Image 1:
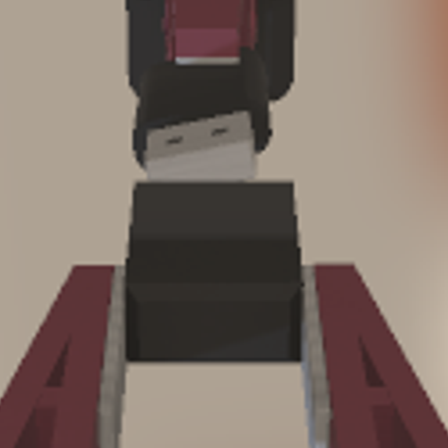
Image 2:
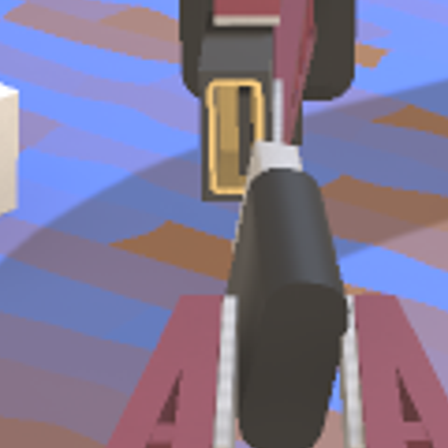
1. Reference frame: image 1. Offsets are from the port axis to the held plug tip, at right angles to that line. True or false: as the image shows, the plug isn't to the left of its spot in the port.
False
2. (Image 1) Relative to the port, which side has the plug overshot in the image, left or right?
Left
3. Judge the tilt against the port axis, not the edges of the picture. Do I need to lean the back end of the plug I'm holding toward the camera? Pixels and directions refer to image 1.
Yes.
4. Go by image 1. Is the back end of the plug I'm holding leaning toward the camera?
No.
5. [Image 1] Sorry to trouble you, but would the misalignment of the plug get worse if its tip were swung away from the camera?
No
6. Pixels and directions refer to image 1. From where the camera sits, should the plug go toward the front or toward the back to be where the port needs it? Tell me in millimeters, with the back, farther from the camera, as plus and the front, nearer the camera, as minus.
-3.7 mm
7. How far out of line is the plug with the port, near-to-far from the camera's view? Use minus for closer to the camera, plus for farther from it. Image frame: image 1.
+3.7 mm
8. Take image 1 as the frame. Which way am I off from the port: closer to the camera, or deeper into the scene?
Deeper into the scene.
